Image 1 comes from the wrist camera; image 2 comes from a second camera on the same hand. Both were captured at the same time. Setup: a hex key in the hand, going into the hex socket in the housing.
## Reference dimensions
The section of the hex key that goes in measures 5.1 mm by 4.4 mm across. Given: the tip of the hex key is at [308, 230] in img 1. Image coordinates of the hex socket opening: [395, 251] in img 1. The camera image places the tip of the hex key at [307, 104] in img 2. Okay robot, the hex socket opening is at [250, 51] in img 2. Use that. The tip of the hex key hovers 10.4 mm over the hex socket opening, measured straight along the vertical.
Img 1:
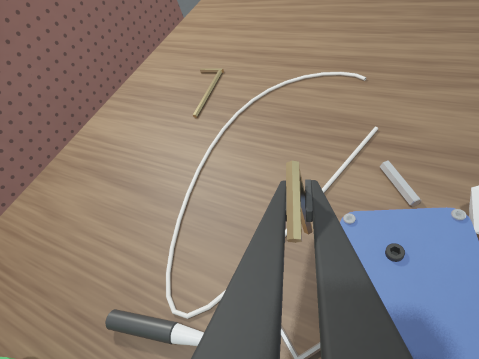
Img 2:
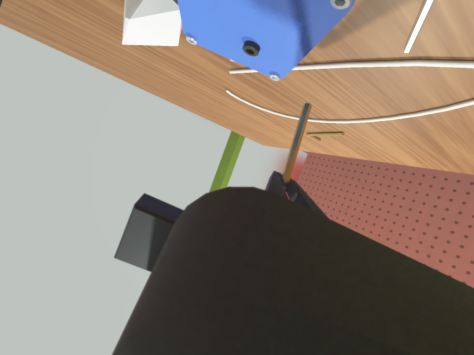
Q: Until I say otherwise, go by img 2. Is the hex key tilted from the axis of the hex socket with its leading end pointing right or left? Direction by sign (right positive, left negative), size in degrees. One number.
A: -2
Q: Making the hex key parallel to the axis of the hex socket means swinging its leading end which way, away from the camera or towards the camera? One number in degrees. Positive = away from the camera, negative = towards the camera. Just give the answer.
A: -10
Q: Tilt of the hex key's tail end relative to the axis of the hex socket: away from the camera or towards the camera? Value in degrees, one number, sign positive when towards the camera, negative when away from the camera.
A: 10
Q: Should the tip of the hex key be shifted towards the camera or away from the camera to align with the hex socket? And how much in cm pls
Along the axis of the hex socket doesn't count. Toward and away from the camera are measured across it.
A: 1.57 cm towards
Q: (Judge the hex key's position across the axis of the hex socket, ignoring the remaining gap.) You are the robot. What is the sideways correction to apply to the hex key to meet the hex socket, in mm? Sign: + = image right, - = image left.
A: -40.9 mm
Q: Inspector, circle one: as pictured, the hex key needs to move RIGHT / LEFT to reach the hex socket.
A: Left
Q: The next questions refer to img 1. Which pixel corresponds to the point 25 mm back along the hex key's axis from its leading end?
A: [304, 214]
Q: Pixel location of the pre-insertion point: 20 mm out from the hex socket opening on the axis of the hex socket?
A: [401, 233]
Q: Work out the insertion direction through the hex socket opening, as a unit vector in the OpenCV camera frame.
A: [0.24, 0.58, 0.78]
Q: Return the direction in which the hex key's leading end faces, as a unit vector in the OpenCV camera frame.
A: [0.25, 0.42, 0.87]
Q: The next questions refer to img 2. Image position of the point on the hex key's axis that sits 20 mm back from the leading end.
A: [298, 134]
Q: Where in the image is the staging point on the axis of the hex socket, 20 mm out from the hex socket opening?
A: [237, 87]
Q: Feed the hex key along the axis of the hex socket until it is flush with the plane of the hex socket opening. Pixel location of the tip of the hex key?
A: [314, 88]
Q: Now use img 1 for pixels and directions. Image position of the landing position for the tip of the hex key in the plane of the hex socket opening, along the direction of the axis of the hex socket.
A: [309, 238]
